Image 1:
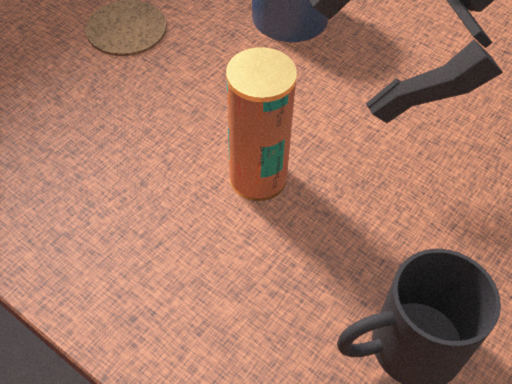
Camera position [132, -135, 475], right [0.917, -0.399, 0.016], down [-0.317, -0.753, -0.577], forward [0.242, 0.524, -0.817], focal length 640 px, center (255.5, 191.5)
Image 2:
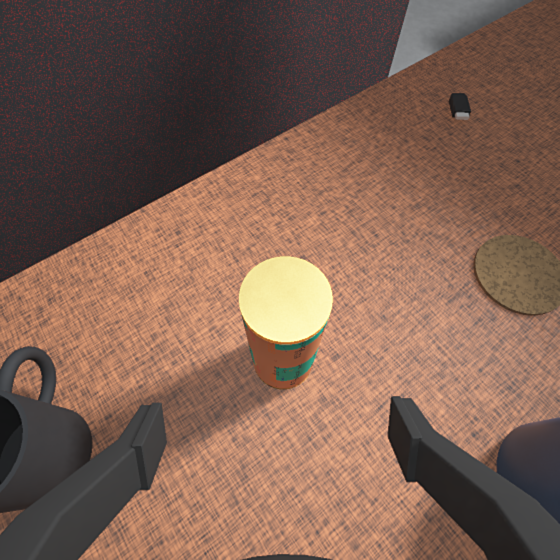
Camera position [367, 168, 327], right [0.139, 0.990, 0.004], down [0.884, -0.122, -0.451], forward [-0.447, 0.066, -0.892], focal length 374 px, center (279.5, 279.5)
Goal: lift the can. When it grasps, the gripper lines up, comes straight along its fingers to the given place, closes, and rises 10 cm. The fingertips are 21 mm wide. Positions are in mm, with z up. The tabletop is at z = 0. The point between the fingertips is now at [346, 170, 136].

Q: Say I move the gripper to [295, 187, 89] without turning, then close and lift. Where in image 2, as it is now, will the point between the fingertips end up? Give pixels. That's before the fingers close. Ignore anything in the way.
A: [291, 343]

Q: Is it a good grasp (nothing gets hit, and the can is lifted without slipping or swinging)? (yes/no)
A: yes
